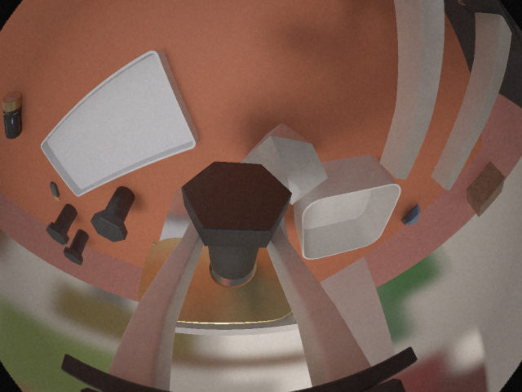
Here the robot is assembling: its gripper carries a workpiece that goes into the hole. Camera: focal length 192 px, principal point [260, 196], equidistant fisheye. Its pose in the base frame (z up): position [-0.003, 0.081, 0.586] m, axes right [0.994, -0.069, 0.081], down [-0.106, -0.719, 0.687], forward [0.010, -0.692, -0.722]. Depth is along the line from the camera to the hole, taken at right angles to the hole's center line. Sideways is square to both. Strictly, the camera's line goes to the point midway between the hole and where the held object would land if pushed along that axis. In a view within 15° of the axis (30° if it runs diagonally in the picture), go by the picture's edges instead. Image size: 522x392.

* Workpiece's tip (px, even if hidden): [232, 260]
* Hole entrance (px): [232, 265]
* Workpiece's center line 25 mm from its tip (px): [233, 240]
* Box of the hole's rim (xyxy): [211, 247, 253, 285]
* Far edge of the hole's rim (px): [225, 249]
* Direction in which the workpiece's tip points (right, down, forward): [-0.14, 0.73, 0.67]
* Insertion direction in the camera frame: [0.06, 0.72, 0.69]
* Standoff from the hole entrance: 7 mm
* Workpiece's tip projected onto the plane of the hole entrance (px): [234, 264]
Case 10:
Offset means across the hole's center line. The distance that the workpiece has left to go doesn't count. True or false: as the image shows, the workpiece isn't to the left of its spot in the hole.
True
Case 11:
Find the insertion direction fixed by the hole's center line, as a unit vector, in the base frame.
[-0.01, -1.00, 0.00]
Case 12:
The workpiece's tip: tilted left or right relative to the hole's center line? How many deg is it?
11° left
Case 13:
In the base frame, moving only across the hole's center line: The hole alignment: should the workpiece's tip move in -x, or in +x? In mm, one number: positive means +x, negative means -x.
-1
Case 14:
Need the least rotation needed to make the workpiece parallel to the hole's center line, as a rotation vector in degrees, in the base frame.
[1, 0, 12]
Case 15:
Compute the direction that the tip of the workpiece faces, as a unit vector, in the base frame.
[-0.21, -0.98, 0.01]
